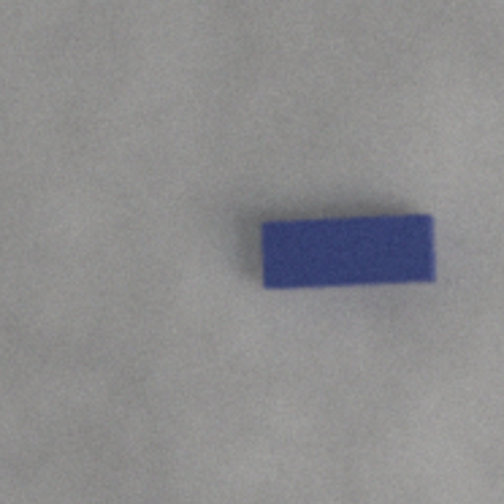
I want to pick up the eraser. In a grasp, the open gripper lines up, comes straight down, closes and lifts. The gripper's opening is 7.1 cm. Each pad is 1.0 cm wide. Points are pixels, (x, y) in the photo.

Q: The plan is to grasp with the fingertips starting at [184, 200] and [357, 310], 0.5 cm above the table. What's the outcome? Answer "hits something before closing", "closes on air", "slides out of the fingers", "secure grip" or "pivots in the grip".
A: slides out of the fingers
